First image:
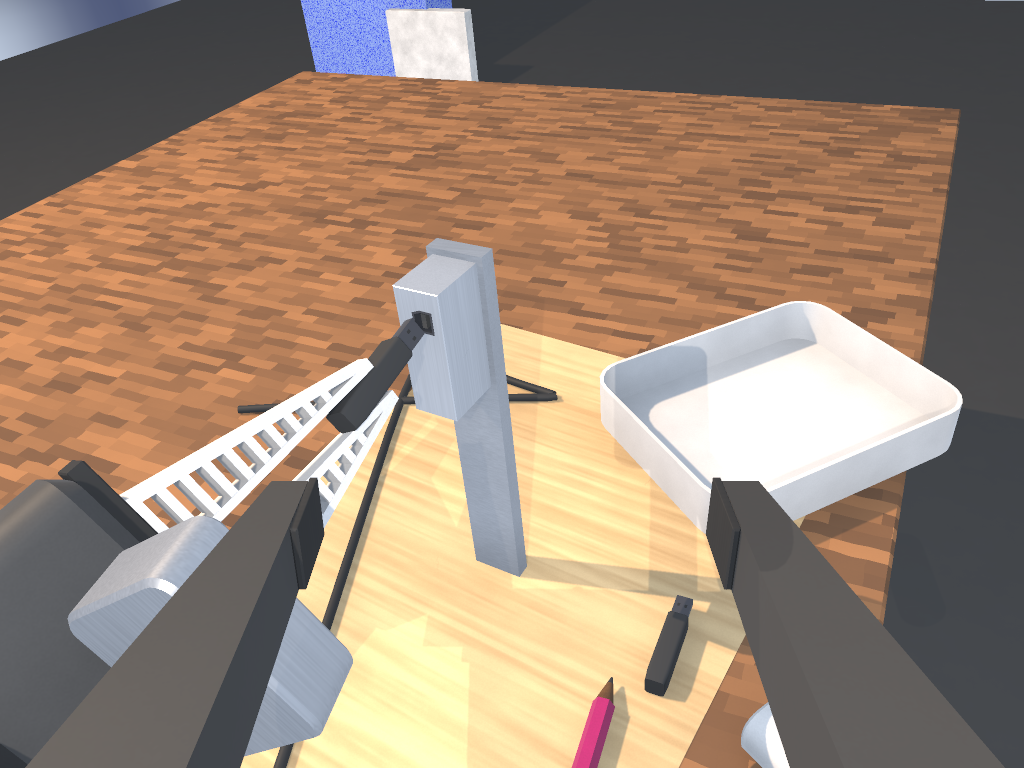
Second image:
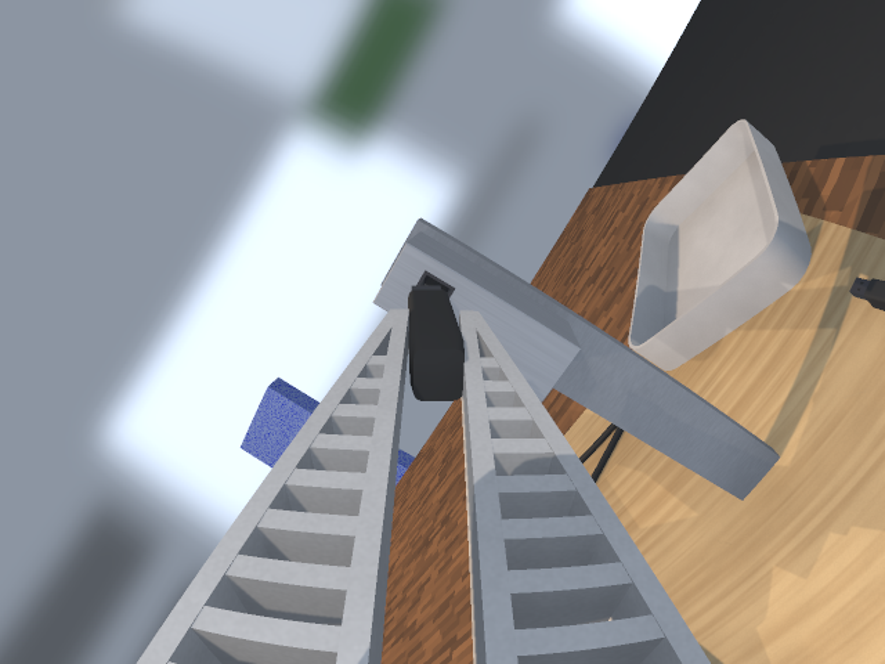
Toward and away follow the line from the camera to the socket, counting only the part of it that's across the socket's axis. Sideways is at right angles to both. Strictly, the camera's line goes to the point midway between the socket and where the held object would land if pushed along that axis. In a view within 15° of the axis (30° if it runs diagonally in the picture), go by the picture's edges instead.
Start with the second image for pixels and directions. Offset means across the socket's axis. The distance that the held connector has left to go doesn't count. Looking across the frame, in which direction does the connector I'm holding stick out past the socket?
To the left.
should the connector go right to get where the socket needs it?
yes
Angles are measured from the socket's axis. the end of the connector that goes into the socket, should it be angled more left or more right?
right
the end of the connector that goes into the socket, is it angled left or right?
left
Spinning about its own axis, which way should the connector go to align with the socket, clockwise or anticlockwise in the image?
It should go clockwise.
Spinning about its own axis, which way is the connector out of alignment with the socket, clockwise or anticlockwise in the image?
It's out anticlockwise.
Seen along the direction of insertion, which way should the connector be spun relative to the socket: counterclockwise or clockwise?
It should be spun clockwise.
